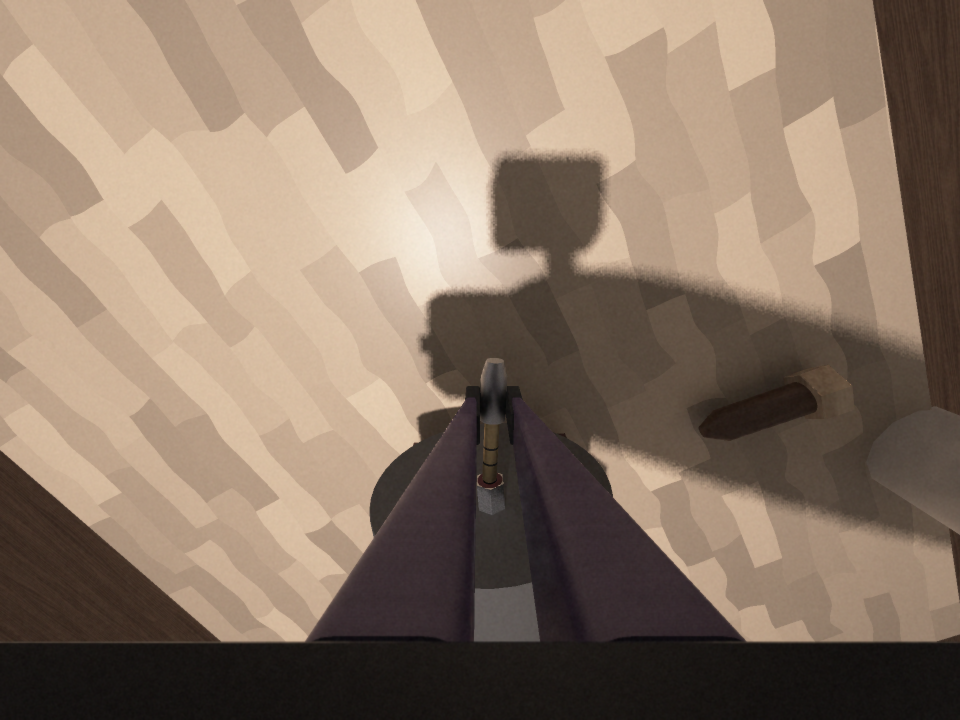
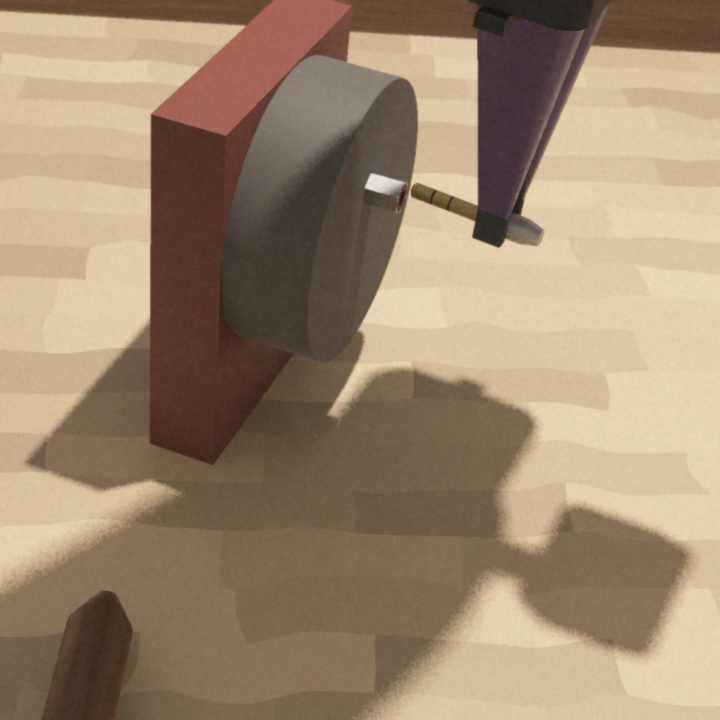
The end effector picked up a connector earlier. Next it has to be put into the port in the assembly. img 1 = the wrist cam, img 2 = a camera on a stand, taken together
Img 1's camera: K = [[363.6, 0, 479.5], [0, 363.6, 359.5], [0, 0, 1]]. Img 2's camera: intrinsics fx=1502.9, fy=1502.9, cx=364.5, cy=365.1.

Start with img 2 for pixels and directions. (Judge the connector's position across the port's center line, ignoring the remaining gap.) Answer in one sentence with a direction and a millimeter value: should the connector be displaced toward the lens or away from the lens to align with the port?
It should be displaced 2.7 mm away from the lens.
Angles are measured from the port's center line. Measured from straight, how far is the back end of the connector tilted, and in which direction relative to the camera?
4°, toward the camera
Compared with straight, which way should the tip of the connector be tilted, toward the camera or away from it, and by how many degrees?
Toward the camera, 4°
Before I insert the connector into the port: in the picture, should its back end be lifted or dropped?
Lifted
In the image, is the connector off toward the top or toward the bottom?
Top
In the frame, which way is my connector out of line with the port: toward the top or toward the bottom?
top
